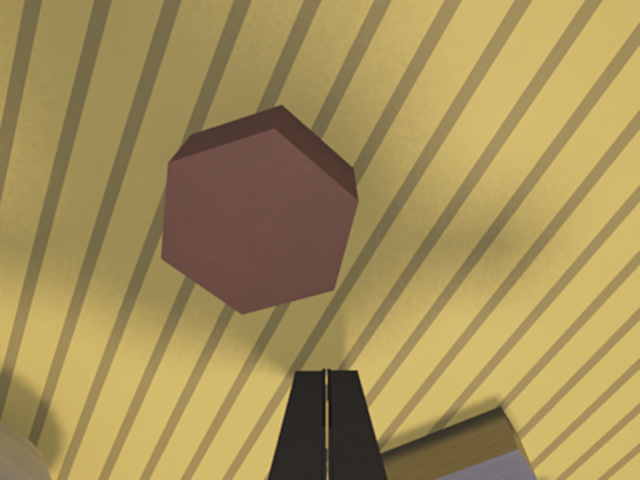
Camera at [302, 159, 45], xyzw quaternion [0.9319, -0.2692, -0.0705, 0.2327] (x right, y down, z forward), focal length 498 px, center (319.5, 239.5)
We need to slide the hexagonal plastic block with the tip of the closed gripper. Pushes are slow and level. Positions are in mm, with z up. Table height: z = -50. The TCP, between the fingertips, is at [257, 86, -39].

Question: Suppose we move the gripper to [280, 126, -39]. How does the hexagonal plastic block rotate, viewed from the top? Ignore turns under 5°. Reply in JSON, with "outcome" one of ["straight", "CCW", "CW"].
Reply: {"outcome": "CCW"}
